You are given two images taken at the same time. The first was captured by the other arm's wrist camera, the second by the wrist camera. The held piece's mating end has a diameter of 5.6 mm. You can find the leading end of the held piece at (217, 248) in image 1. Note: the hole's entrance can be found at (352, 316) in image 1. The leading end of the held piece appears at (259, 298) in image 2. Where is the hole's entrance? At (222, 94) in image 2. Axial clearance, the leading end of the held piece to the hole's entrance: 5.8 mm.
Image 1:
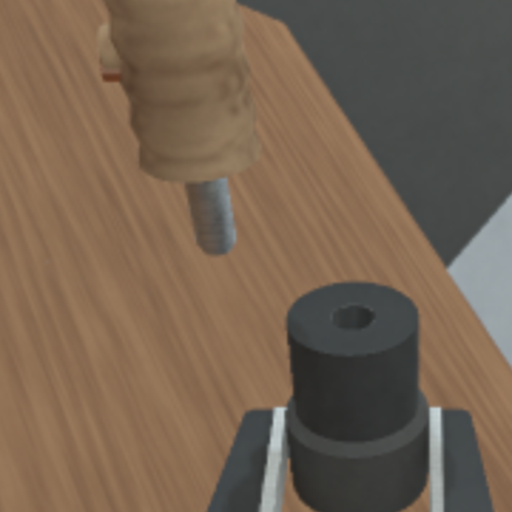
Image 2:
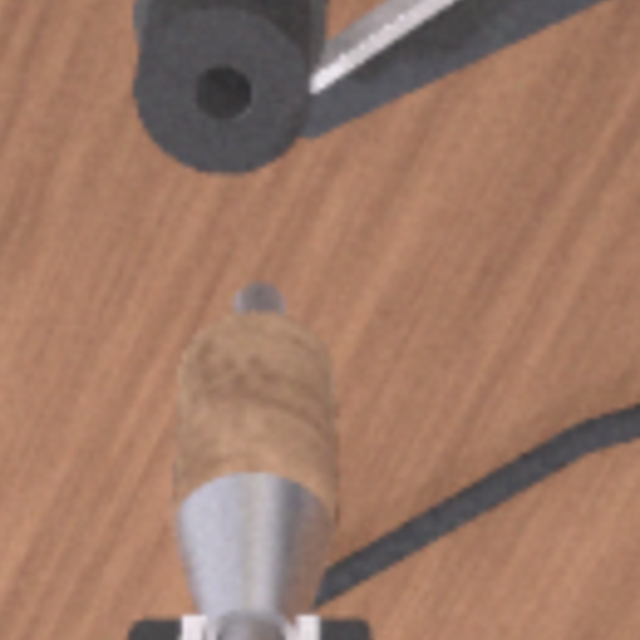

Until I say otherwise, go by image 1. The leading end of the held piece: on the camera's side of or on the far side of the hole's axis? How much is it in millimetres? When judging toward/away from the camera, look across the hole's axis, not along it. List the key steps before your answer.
Image 1: tip at (217, 248), hole at (352, 316)
Image 2: tip at (259, 298), hole at (222, 94)
Let g be the gap along the axis, d the offset away from image 1's camera, and s the offset to the right in image 1
s ≈ -17.3 mm
In image 1 it looks 10.3 mm out along the axis: 0.83 g + 0.55 d + 0.04 s = 10.3
In image 2 it looks 6.3 mm across the axis (right is positive): -0.64 d - 0.77 s = 6.3
Solving: g = 6.0 mm, d = 11.0 mm
So: Far side, 11.0 mm
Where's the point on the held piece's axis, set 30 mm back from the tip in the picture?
(177, 28)
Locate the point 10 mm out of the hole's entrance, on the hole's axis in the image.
(349, 252)
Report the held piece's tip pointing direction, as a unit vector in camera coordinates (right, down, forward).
[0.03, 0.75, 0.66]
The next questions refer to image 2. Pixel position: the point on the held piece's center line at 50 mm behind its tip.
(251, 626)
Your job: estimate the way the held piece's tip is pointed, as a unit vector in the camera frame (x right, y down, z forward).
[0.00, -0.73, 0.69]
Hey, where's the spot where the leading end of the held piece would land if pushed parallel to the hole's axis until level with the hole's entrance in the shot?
(261, 268)
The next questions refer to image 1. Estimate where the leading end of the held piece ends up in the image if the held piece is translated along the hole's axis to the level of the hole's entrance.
(223, 284)
